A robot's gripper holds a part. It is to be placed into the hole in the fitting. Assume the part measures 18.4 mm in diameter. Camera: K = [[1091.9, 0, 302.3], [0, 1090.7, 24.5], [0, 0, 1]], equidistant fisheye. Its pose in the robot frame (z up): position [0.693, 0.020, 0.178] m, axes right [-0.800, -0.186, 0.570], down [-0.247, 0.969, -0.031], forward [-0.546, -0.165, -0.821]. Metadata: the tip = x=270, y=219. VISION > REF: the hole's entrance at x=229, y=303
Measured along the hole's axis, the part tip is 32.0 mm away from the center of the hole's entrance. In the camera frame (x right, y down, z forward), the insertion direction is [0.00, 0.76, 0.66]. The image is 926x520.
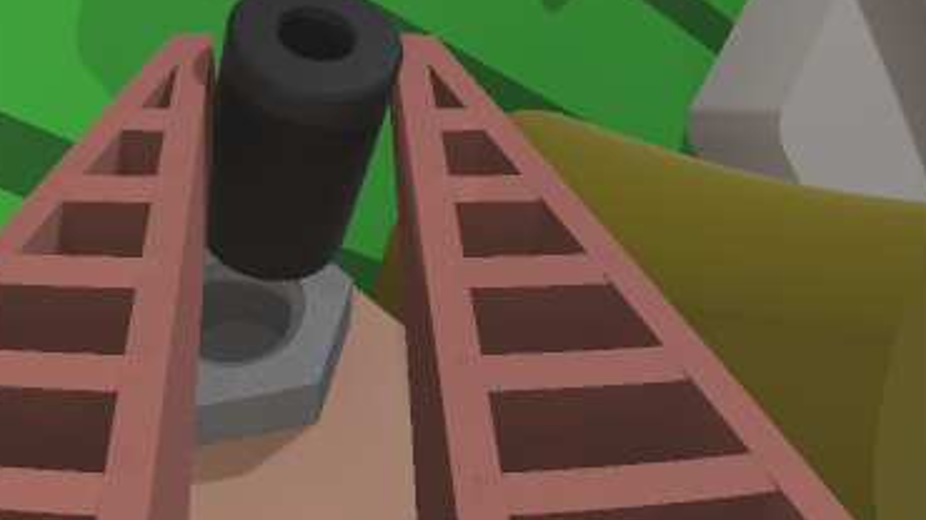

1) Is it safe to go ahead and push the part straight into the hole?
Not yet. Swing the part's back end 10.2 degrees left, pivoting on its tip. Shift the part 6 mm left and 10 mm away from the camera. Then push it straight in.
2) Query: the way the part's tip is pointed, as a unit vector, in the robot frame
[-0.39, 0.65, -0.65]
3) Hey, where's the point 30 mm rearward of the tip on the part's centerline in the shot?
x=316, y=34
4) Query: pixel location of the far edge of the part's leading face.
x=265, y=163
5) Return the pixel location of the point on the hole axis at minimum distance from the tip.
x=217, y=160
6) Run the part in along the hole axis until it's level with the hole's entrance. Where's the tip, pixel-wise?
x=275, y=358
